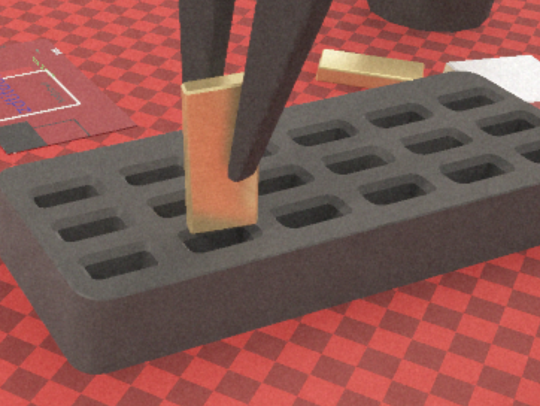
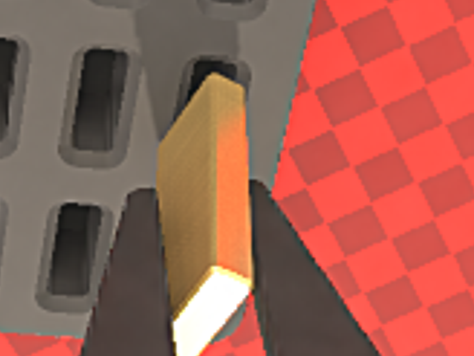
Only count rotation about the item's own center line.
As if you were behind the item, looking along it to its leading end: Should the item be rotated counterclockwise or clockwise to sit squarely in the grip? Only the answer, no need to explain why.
counterclockwise
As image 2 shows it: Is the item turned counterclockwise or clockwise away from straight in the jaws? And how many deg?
clockwise, 31 degrees
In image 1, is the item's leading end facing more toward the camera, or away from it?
away
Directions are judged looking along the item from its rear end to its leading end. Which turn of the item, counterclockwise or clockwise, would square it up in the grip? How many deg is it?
counterclockwise, 31 degrees
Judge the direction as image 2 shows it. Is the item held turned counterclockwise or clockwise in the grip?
clockwise
